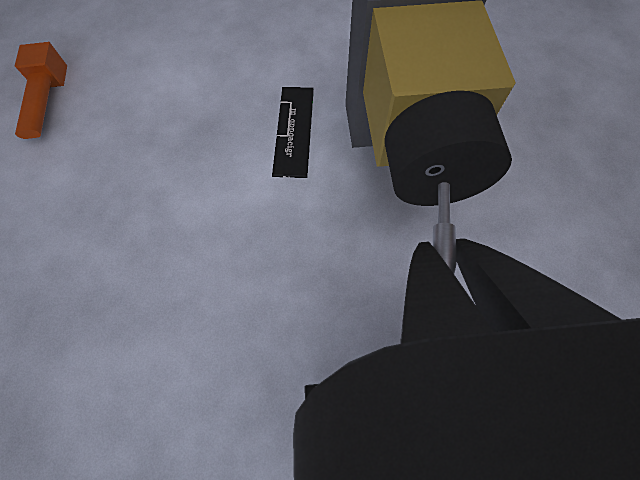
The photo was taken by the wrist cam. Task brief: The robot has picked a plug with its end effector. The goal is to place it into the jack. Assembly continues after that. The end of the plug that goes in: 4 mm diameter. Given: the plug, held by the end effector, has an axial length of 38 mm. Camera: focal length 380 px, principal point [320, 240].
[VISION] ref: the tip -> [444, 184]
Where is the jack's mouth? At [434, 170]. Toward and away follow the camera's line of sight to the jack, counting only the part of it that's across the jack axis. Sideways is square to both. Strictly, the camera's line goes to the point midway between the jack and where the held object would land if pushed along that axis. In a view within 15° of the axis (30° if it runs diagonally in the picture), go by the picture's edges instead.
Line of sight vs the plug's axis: 56.3°
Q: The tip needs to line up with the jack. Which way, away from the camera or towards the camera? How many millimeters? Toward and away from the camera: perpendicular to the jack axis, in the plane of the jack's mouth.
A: 6 mm away
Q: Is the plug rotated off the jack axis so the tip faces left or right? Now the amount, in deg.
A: 11.6° right
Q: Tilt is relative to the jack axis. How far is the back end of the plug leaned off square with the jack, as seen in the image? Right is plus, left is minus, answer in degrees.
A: -11.6°
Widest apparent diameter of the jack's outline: 13 px
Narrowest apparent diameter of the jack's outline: 6 px
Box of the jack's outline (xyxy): [428, 166, 441, 173]
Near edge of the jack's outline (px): [434, 167]
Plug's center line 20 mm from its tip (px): [444, 233]
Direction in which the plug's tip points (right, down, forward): [0.13, -0.90, 0.41]
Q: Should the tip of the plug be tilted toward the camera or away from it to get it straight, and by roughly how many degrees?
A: Toward the camera, 5.6°
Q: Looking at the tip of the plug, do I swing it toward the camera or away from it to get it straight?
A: Toward
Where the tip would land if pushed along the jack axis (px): [437, 161]
